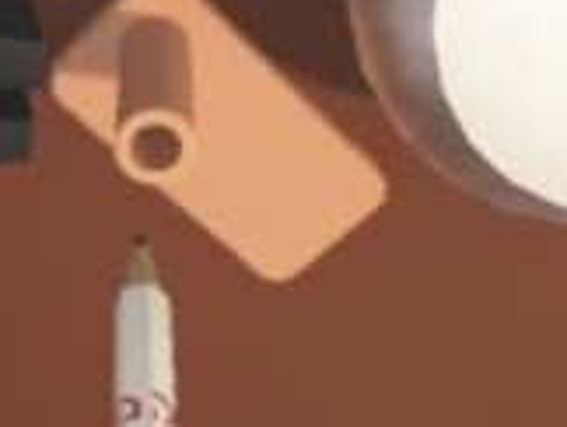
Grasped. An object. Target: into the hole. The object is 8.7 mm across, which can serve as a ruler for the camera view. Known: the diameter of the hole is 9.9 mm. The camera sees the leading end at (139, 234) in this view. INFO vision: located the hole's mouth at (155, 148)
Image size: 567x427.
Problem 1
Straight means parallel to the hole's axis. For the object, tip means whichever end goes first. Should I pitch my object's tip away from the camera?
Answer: Yes.

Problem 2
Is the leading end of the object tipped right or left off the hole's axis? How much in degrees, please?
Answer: 1.5° left

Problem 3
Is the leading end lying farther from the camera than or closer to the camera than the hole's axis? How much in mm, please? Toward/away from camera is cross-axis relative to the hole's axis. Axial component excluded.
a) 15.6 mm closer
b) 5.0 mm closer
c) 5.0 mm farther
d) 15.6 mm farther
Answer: c

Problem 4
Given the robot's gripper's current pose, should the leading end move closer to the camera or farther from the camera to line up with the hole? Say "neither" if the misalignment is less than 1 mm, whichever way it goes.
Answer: Closer

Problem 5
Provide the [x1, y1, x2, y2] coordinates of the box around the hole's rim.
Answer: [128, 123, 182, 172]

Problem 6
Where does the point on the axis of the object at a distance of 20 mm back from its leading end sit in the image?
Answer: (141, 307)

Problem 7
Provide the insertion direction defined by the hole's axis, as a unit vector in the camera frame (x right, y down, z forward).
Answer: [0.00, -0.57, 0.82]

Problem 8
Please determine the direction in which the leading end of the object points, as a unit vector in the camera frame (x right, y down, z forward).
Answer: [-0.03, -0.63, 0.78]

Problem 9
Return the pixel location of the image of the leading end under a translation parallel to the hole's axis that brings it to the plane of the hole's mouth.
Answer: (141, 172)
